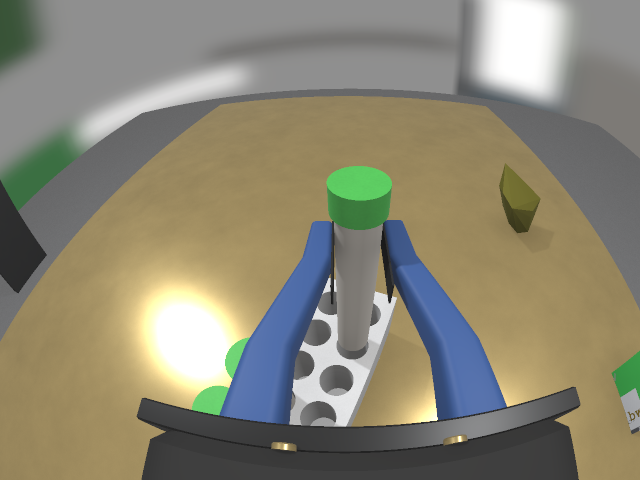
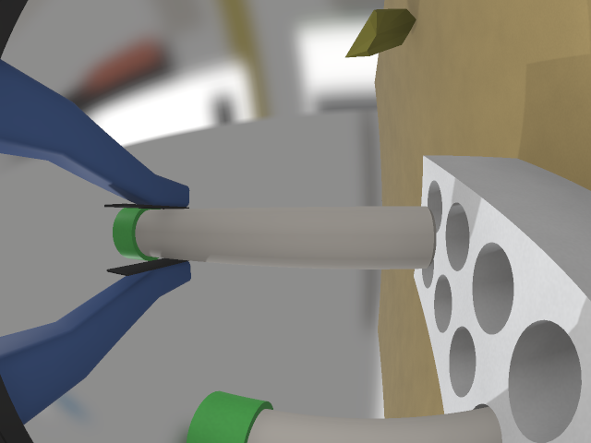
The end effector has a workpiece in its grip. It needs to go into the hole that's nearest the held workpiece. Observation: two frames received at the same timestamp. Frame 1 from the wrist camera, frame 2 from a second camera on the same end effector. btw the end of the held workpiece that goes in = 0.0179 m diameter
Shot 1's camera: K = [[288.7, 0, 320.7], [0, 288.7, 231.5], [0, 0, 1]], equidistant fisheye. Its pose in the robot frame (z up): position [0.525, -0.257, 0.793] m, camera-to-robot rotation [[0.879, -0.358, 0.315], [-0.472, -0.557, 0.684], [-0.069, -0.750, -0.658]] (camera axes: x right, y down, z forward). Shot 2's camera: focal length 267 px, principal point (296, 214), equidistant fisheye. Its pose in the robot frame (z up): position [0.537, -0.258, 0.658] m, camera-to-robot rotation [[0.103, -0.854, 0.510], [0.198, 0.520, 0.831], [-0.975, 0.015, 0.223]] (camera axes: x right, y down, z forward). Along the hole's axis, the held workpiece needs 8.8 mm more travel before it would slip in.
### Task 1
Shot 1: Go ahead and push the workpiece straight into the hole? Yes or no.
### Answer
Yes. It's lined up and straight, so slide it straight in.
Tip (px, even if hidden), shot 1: (352, 338)
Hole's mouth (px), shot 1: (352, 345)
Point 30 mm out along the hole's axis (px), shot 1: (353, 321)
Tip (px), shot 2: (428, 237)
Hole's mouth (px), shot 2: (456, 236)
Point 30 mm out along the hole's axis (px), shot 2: (356, 238)
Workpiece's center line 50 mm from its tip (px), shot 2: (261, 236)
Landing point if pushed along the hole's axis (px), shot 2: (455, 236)
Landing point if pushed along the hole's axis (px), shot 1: (352, 344)
